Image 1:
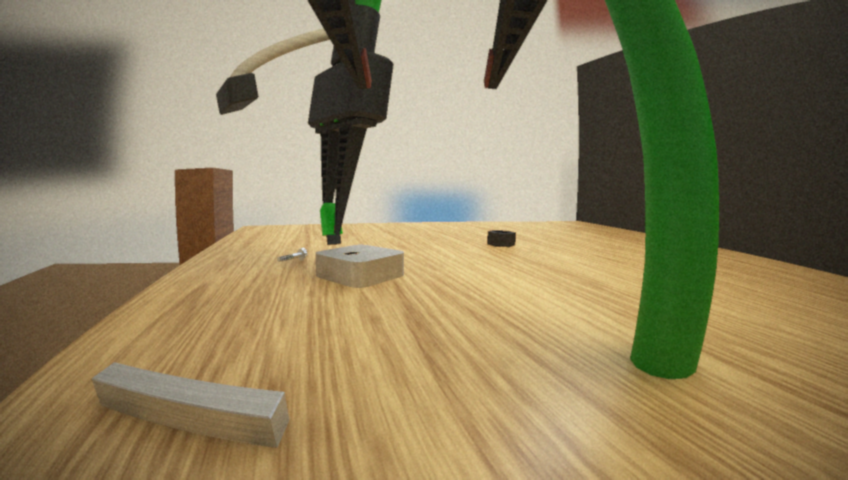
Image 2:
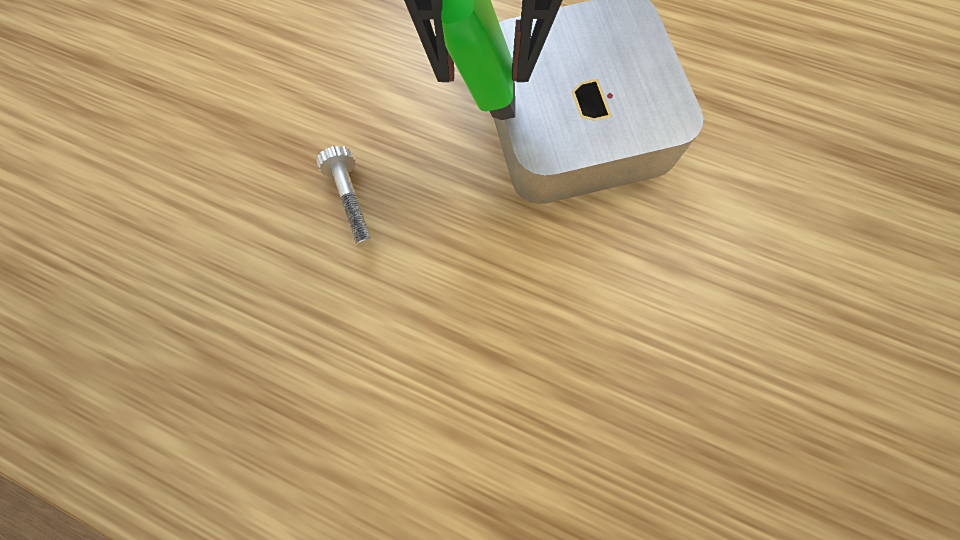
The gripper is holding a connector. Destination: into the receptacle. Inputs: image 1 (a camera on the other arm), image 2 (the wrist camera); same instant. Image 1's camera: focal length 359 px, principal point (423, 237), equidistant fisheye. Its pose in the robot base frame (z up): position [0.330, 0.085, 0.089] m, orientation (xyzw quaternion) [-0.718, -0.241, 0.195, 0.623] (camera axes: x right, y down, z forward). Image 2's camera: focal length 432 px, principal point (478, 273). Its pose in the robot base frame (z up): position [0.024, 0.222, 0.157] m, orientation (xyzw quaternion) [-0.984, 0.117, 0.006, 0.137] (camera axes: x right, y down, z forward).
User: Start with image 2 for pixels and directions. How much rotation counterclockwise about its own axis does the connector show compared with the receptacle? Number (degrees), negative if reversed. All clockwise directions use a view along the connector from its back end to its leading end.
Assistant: -14
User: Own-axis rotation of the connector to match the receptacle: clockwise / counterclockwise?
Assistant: counterclockwise
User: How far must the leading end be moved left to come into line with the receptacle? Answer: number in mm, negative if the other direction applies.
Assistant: -29.8
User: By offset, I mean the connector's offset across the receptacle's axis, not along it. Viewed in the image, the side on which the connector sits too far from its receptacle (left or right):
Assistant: Left
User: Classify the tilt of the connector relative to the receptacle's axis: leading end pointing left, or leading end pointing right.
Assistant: right
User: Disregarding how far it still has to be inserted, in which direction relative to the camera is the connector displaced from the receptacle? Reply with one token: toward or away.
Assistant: toward
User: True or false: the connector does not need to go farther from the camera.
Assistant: False
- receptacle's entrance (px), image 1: (351, 253)
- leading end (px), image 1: (333, 244)
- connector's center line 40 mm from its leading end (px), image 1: (329, 206)
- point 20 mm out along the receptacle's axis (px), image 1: (350, 232)
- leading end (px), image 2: (503, 103)
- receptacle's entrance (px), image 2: (590, 100)
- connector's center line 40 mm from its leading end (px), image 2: (461, 6)
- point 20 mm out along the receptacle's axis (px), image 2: (603, 58)
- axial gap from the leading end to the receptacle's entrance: 4.3 mm
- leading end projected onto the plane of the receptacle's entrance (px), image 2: (503, 110)
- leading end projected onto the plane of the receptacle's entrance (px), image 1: (333, 248)
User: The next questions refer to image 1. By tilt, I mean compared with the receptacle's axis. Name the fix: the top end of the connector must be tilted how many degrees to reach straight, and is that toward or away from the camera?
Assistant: 16 degrees toward the camera
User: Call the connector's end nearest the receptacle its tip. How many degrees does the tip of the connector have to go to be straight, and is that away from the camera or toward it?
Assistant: 16°, away from the camera
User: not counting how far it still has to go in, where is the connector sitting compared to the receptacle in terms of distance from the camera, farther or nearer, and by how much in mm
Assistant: farther, 25.9 mm
